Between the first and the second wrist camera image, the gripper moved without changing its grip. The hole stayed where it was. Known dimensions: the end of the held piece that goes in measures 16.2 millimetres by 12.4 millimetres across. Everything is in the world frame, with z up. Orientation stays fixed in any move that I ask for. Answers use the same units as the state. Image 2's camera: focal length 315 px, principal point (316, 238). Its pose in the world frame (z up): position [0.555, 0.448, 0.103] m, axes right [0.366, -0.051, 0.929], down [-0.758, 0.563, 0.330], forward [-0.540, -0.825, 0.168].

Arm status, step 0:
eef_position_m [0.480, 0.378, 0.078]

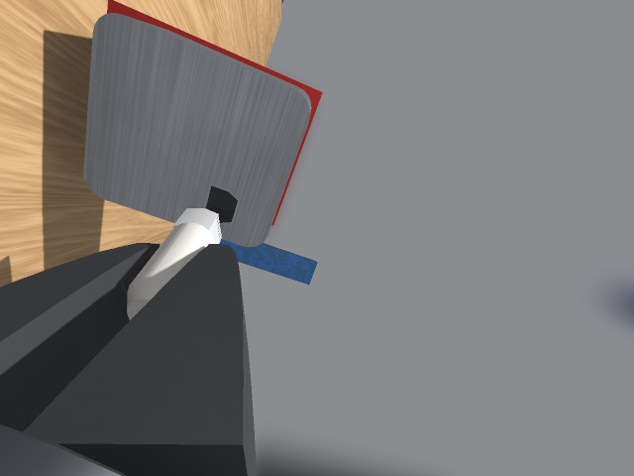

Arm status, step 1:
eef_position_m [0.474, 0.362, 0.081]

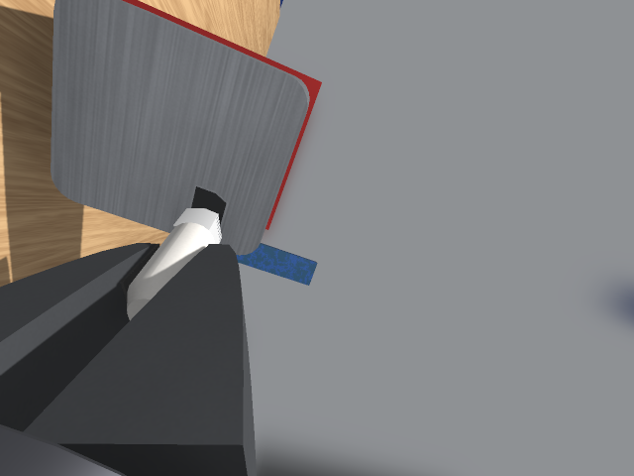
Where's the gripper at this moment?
[0.474, 0.362, 0.081]
